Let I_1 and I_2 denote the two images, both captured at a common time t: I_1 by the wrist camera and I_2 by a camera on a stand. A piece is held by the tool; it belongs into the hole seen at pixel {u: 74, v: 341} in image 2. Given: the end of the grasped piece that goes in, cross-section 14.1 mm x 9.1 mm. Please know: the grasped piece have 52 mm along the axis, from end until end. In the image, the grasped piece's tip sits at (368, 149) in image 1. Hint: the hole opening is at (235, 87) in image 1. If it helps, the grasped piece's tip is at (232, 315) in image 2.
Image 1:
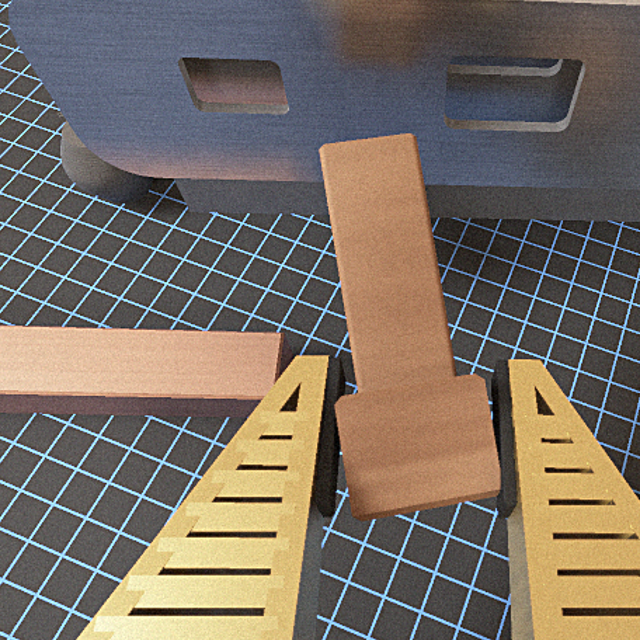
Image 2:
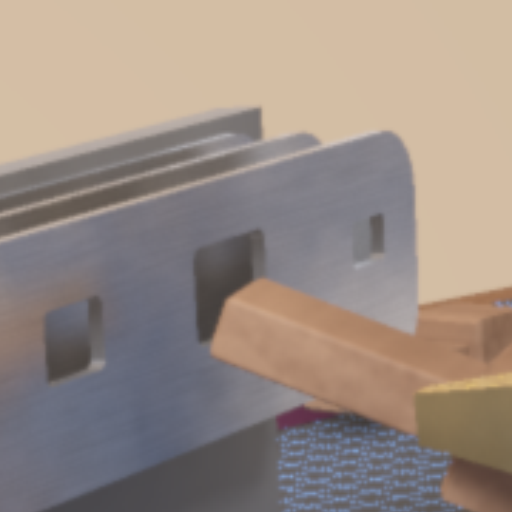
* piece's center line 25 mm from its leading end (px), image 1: (395, 313)
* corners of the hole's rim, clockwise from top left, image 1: (175, 57), (278, 60), (290, 114), (196, 111)
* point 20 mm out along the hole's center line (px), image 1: (216, 186)
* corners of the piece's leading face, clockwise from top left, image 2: (226, 299), (256, 280), (239, 331), (209, 351)
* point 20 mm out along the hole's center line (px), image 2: (207, 344)
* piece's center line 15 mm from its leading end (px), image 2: (335, 355)
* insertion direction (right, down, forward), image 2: [-0.77, -0.07, 0.63]
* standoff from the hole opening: 12.2 mm
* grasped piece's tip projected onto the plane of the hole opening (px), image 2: (153, 314)
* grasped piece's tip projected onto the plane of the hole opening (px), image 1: (371, 91)
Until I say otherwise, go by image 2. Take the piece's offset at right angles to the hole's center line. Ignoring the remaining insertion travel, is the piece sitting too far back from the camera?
Yes.
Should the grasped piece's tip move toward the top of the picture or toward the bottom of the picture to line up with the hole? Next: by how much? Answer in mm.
3.9 mm down
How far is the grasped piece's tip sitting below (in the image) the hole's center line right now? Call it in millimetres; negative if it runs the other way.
-3.9
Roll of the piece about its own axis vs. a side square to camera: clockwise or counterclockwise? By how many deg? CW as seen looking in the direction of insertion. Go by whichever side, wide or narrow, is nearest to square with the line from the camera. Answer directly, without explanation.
18° counterclockwise
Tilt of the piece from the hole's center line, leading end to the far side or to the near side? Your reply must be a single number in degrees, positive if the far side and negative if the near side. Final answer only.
-15
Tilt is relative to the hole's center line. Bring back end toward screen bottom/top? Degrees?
Toward screen top, 20°
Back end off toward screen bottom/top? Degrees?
Toward screen bottom, 20°
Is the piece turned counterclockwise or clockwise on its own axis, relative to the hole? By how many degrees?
0°
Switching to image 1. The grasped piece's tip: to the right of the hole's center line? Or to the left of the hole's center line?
right
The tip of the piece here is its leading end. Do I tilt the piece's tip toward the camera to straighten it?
No.
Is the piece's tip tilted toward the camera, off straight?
Yes.
